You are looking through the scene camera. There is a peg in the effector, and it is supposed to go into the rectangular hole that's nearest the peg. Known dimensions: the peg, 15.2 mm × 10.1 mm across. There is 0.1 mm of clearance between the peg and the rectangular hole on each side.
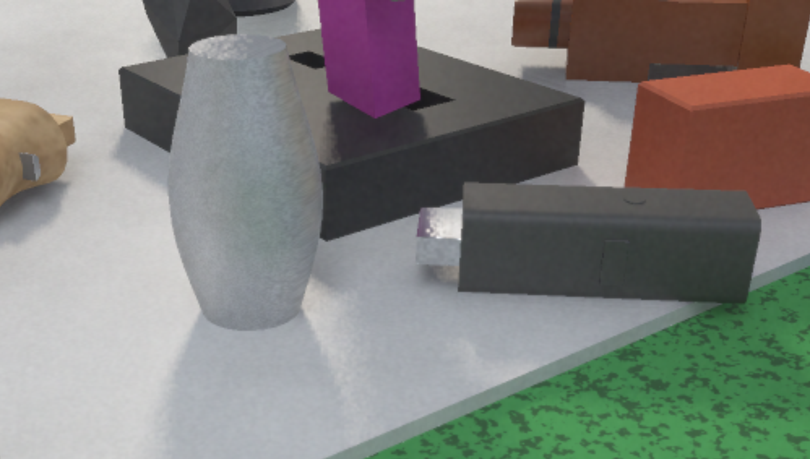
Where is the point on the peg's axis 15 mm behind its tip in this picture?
(366, 16)
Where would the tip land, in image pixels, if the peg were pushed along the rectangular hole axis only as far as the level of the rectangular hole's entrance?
(373, 103)
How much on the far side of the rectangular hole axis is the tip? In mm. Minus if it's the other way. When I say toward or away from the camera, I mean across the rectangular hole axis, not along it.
-5.2
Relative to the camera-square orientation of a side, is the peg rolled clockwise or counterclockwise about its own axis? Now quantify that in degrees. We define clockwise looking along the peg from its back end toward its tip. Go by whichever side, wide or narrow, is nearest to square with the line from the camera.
Counterclockwise, 33°
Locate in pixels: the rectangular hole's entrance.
(408, 95)
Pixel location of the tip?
(373, 95)
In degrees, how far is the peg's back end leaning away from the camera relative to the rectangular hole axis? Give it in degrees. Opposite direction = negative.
-9
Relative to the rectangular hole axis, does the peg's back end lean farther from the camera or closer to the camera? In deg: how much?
Closer, 9°
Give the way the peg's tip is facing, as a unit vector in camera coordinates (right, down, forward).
[0.12, 0.75, 0.65]
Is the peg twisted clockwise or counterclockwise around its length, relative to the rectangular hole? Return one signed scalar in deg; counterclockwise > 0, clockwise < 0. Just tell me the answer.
-2
